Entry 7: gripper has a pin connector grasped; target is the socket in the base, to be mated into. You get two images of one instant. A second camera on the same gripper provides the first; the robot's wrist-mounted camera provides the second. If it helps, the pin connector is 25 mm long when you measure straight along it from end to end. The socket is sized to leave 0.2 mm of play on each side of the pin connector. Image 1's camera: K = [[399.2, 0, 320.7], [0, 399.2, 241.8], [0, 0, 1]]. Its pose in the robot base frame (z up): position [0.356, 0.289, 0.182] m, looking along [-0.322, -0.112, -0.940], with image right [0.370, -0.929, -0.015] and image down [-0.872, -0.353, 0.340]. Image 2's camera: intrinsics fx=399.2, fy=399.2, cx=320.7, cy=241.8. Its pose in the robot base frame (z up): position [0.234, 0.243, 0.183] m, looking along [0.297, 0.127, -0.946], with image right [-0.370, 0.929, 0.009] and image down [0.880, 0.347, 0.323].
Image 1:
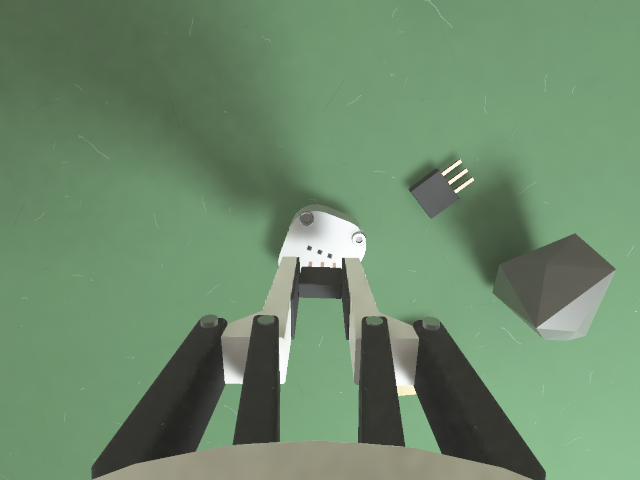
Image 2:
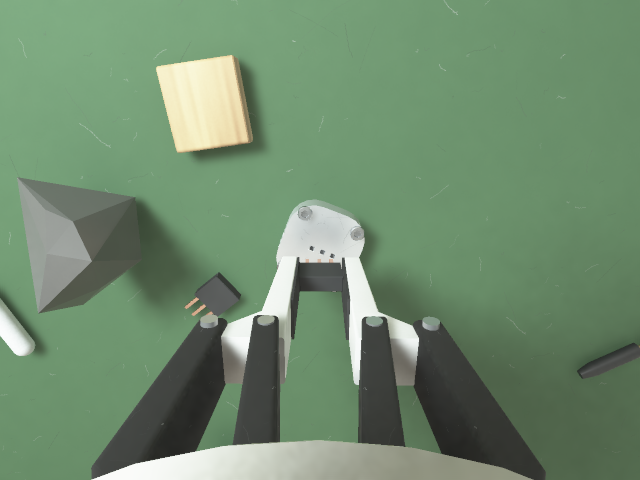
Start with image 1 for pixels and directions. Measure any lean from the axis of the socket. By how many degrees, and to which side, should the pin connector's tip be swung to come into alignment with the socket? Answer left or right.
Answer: 2 degrees, left
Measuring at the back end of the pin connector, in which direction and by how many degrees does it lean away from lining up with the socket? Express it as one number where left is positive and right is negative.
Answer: +2°
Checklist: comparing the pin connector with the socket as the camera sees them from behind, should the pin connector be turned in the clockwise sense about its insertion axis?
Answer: Yes
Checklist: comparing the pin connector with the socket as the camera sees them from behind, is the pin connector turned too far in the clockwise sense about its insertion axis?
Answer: No
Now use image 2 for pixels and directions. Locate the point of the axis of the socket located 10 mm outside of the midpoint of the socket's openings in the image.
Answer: [322, 260]
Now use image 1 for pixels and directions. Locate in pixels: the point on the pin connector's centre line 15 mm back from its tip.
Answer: [320, 279]
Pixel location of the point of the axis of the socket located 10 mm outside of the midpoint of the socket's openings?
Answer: [319, 260]
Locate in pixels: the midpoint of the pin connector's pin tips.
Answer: [322, 263]
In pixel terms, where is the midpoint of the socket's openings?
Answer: [319, 252]
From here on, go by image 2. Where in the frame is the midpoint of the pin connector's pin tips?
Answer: [319, 260]
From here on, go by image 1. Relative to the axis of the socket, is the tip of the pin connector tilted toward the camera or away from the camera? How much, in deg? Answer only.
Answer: 1° toward
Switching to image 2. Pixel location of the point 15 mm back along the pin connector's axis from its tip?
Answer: [320, 273]
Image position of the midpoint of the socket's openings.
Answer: [322, 252]
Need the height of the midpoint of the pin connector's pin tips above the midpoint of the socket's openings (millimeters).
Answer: 11.8
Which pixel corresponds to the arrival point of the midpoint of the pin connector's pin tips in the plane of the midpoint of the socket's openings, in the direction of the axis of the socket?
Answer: [319, 251]
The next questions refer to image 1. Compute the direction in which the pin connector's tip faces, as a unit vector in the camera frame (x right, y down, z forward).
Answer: [0.04, -0.36, 0.93]
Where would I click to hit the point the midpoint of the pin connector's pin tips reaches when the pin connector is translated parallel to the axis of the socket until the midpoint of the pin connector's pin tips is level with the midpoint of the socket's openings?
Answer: [322, 253]
